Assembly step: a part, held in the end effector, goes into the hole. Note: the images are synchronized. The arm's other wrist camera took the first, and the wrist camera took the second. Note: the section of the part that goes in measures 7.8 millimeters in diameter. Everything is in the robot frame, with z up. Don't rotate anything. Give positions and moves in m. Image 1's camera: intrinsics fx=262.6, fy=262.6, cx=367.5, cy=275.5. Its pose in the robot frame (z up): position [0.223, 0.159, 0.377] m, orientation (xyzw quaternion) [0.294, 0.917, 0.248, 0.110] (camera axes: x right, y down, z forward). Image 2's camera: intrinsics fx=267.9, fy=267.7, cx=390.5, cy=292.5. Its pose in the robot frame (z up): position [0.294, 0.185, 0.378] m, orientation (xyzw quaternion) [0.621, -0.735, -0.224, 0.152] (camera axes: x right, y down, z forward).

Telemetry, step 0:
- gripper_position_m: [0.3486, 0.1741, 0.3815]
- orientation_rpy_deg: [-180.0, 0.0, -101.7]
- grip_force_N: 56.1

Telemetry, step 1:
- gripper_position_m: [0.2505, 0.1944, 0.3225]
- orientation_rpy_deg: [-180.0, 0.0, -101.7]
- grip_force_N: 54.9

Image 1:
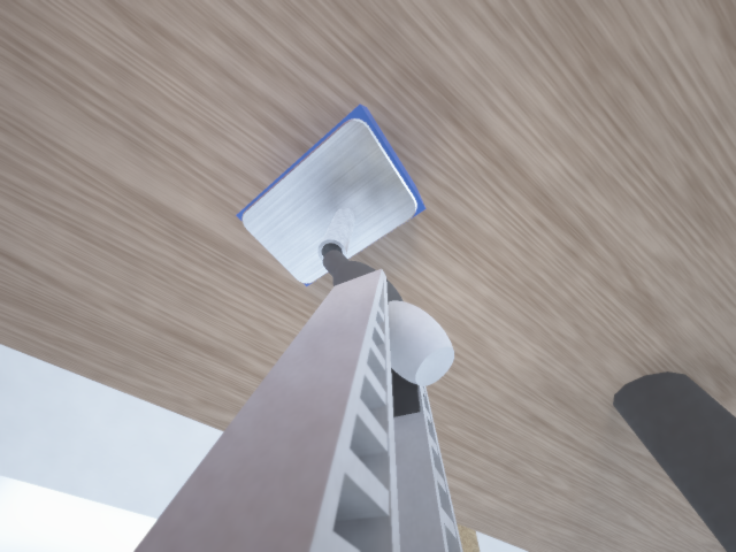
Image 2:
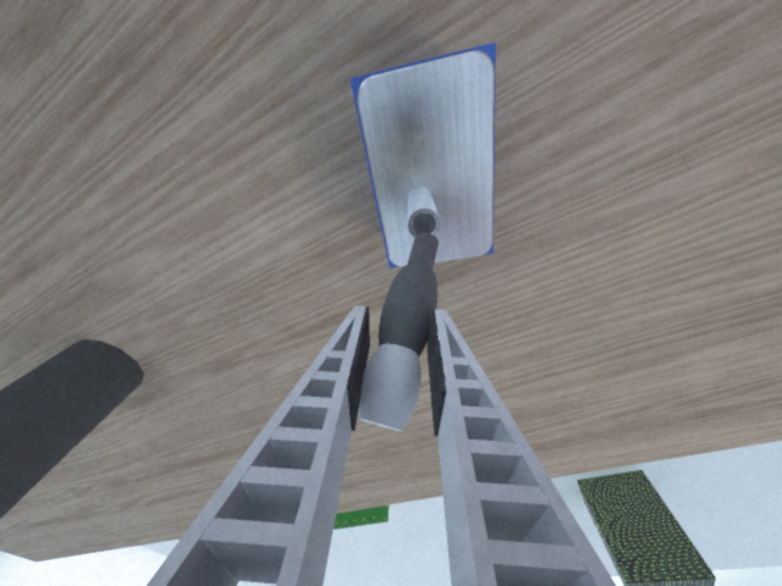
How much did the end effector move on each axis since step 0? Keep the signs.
[-0.0981, 0.0203, -0.0590]
